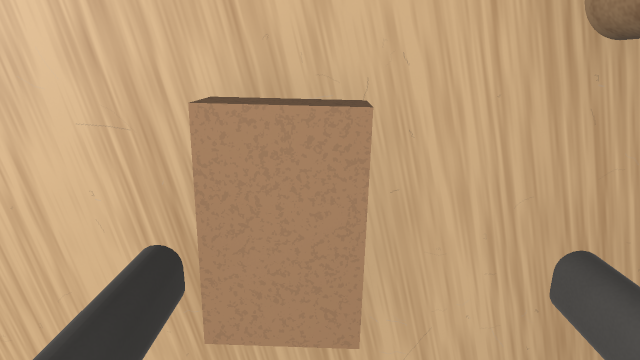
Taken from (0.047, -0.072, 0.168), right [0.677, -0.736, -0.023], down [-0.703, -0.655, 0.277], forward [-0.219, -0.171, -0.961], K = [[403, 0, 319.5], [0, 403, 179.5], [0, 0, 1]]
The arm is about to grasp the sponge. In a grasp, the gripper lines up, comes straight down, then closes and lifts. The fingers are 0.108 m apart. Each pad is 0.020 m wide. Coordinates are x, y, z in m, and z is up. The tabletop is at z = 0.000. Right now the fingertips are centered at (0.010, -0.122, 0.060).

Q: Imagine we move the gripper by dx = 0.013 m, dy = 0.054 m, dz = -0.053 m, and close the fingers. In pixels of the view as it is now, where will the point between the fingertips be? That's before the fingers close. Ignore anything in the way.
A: (280, 102)

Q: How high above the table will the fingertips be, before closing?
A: 0.007 m

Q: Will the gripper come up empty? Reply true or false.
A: false
